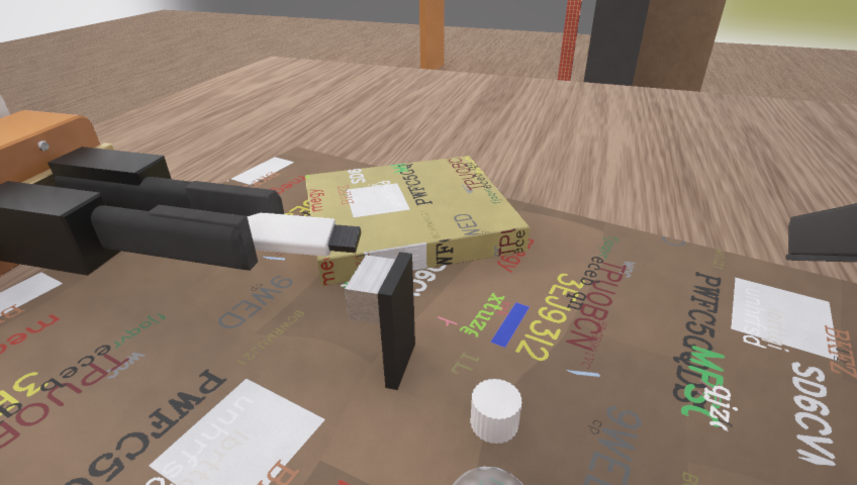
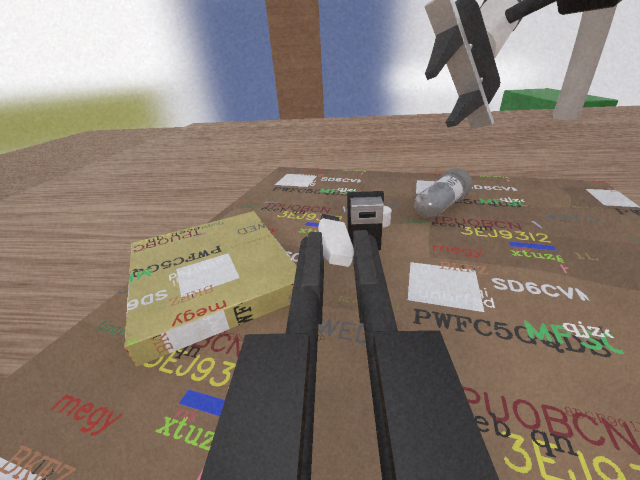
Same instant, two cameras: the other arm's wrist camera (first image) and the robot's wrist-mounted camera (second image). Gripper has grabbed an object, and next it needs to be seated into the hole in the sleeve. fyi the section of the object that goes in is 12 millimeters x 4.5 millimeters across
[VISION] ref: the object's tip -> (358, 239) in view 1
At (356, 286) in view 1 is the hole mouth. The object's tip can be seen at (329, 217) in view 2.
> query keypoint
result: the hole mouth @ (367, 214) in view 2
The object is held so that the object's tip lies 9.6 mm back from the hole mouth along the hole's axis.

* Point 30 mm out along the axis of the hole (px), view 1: (288, 275)
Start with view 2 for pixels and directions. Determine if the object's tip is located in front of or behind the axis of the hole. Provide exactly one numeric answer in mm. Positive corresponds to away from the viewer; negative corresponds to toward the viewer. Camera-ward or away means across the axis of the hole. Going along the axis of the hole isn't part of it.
-6.0
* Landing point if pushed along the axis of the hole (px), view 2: (329, 211)
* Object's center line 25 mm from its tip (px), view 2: (334, 235)
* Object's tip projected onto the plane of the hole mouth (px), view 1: (378, 242)
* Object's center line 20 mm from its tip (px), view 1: (314, 236)
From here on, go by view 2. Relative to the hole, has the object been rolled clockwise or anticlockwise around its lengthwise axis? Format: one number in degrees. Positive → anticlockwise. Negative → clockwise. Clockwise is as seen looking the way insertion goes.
-18
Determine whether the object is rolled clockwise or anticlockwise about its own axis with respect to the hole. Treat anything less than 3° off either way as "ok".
Clockwise
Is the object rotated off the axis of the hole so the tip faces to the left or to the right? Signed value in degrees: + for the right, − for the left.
-7
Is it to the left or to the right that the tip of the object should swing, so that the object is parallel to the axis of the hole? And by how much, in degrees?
Right, 7°
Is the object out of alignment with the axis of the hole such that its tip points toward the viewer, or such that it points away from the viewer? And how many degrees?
Away, 1°
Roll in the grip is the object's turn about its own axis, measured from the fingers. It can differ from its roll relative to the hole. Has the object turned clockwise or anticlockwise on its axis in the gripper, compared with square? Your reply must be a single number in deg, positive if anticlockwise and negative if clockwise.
-18
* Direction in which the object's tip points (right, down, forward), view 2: [-0.10, -0.49, 0.87]
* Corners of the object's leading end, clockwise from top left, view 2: (321, 213), (338, 216), (336, 222), (320, 219)
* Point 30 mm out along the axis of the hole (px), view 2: (372, 236)
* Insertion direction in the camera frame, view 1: [0.97, 0.13, -0.20]
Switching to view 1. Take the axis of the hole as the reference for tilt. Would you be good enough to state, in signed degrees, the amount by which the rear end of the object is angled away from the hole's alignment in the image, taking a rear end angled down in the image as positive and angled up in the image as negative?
+3°
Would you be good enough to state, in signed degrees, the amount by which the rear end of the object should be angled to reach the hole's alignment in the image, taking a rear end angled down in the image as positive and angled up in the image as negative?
-3°
